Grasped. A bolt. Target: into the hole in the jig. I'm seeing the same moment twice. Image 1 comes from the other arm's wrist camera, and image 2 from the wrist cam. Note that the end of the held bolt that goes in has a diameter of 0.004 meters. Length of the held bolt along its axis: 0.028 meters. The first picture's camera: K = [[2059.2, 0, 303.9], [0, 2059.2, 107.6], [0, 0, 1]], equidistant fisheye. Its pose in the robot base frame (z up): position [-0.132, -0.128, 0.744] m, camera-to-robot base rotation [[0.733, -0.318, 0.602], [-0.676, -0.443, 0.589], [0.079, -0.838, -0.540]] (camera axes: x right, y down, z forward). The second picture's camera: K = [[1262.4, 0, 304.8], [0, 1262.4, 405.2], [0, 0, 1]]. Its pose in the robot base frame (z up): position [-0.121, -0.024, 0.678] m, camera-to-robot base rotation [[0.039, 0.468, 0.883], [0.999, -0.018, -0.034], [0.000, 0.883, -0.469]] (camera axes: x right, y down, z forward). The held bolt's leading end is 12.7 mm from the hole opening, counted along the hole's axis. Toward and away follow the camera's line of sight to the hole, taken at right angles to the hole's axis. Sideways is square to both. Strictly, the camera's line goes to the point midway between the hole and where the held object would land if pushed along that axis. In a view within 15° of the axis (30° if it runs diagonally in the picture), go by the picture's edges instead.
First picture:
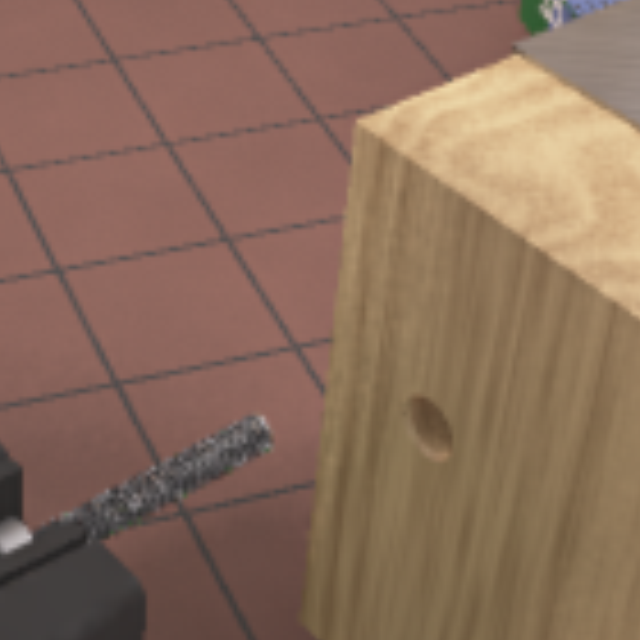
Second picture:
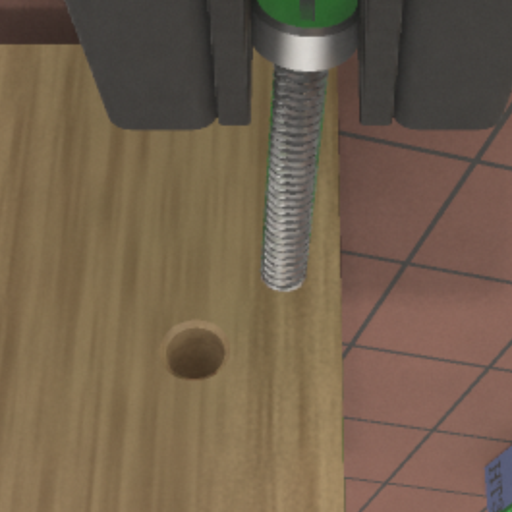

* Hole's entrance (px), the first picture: (427, 428)
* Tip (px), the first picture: (263, 430)
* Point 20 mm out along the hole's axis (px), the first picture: (260, 517)
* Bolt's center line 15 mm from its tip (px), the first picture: (124, 506)
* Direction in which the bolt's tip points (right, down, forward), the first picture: [0.81, -0.38, 0.45]
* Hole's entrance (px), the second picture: (195, 350)
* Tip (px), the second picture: (282, 275)
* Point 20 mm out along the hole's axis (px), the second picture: (175, 222)
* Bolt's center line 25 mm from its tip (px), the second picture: (304, 31)
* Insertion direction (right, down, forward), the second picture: [0.00, 0.47, 0.88]
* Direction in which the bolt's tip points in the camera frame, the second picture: [-0.07, 0.59, 0.80]
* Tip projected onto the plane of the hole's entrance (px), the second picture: (285, 351)
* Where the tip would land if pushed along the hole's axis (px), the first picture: (367, 378)
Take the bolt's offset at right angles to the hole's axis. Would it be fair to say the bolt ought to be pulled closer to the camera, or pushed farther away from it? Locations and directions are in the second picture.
pushed
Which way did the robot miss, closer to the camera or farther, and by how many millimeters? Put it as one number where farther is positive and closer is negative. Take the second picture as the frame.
-1 mm
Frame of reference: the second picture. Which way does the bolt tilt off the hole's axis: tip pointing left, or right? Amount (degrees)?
Left, 5°
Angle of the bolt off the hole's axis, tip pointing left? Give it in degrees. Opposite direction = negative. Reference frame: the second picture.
5
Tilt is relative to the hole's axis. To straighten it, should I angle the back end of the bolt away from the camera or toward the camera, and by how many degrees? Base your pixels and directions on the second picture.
Toward the camera, 8 degrees
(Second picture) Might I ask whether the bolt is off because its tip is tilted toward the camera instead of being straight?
Yes
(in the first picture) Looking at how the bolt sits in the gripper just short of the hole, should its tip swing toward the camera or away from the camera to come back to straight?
Its tip should swing 9° away from the camera.
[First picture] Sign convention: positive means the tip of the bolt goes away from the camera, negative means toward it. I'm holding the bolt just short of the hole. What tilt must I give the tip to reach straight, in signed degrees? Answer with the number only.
9
